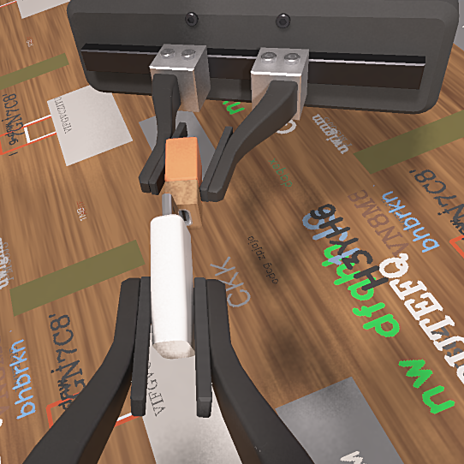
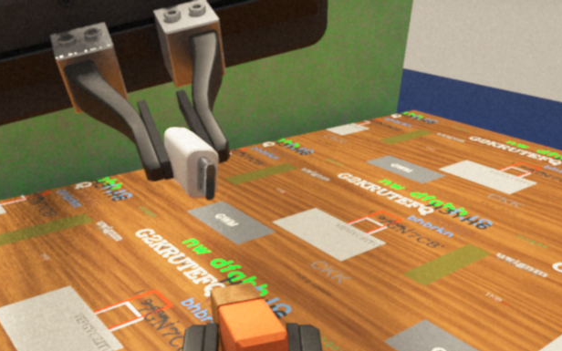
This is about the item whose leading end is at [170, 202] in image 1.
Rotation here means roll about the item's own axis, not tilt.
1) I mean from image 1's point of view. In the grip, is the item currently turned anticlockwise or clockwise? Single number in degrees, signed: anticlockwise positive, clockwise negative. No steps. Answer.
+16
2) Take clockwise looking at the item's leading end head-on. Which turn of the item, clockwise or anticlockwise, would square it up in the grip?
anticlockwise
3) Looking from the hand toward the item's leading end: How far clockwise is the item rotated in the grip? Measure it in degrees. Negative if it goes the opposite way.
-16
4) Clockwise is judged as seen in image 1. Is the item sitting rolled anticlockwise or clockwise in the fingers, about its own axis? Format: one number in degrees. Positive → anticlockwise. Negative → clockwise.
+16
